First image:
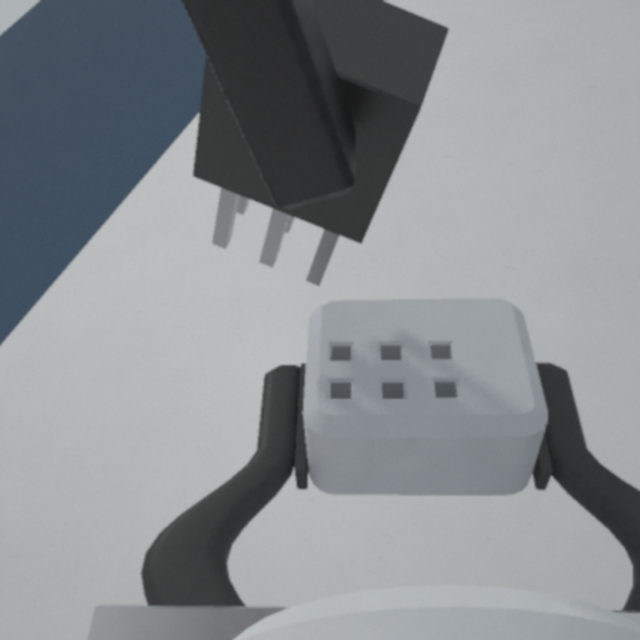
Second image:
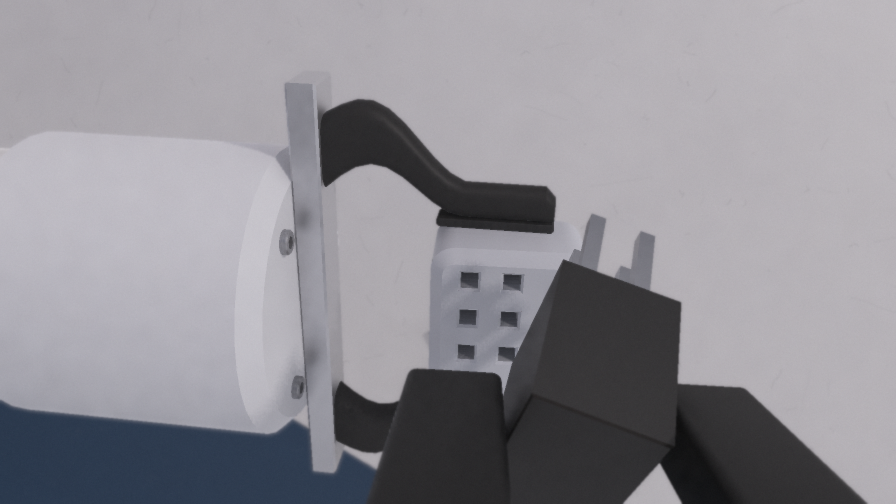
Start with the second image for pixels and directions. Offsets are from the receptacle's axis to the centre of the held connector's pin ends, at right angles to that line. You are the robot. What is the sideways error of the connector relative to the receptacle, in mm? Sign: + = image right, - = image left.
+21.0 mm
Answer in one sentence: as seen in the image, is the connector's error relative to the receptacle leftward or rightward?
Its error is rightward.
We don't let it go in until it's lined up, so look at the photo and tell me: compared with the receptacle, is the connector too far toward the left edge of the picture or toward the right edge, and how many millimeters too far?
Toward the right edge, 21.0 mm
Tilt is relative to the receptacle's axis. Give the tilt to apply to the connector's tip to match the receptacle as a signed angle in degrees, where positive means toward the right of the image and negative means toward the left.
-14.8°
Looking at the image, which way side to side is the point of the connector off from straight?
Right
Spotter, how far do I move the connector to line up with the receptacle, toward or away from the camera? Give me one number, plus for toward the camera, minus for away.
-14.7 mm
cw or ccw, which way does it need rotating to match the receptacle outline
ccw
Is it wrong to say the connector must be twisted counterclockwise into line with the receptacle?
No
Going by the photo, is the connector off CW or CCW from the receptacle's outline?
It's off 14.2° CW.
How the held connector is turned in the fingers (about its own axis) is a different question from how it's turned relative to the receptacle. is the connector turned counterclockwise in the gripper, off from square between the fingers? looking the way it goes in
no
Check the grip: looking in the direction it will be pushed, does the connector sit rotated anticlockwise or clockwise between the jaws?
It sits rotated clockwise between the jaws.
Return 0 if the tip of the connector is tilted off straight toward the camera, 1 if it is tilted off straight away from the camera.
0
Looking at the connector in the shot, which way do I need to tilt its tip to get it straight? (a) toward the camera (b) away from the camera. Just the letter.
b
